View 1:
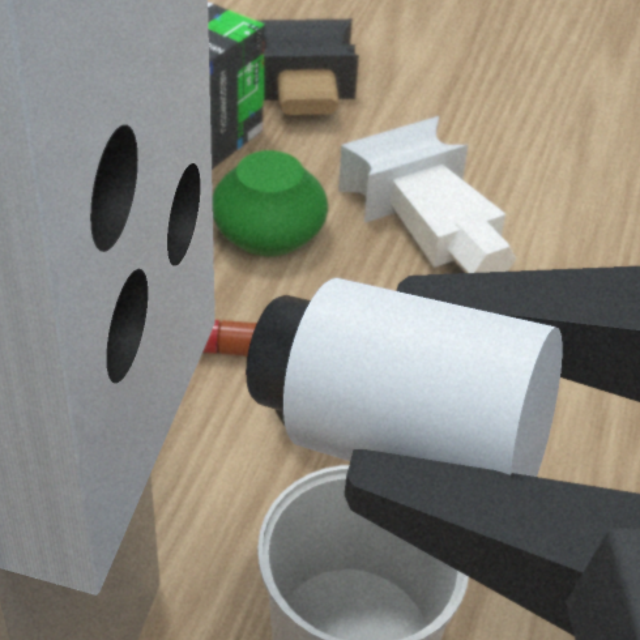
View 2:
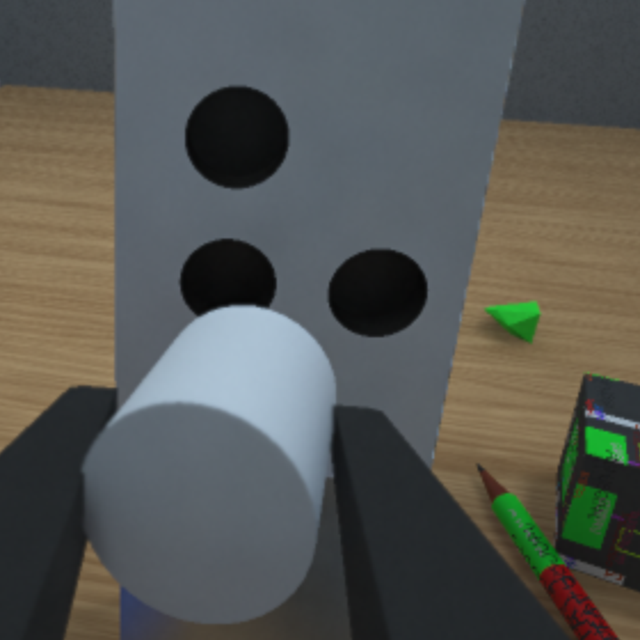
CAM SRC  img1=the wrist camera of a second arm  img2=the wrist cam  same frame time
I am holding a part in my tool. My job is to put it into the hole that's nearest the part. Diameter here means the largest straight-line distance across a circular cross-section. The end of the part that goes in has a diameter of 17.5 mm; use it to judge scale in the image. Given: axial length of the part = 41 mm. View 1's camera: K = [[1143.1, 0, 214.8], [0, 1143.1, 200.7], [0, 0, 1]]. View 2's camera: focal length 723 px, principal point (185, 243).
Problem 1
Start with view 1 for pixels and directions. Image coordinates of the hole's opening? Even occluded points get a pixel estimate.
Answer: (128, 325)
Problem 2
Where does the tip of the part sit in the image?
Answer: (270, 348)
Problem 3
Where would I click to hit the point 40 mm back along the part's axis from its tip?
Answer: (528, 416)
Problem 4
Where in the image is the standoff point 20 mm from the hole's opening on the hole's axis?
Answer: (253, 353)
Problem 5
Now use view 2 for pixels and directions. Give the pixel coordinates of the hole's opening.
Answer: (227, 283)
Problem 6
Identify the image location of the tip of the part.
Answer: (257, 367)
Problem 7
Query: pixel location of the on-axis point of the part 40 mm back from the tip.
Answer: (195, 509)
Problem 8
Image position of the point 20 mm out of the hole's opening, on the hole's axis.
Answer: (223, 337)
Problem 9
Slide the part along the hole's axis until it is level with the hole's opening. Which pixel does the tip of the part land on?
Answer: (256, 307)
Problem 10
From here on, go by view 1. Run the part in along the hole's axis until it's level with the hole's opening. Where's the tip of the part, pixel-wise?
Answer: (142, 320)
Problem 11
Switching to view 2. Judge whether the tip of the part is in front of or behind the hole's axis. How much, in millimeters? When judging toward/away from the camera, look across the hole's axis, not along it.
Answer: behind, 5 mm
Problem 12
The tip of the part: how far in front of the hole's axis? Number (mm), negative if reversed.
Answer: -5
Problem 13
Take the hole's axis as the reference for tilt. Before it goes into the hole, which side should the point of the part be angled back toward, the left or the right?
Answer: It should be angled back toward the left.
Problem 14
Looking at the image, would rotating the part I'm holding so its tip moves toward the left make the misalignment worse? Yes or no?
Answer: No
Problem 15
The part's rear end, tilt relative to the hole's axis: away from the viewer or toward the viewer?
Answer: toward
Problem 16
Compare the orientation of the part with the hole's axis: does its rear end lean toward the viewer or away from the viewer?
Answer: toward
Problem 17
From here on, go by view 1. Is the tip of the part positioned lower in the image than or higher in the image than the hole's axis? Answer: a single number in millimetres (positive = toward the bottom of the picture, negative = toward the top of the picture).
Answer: -1
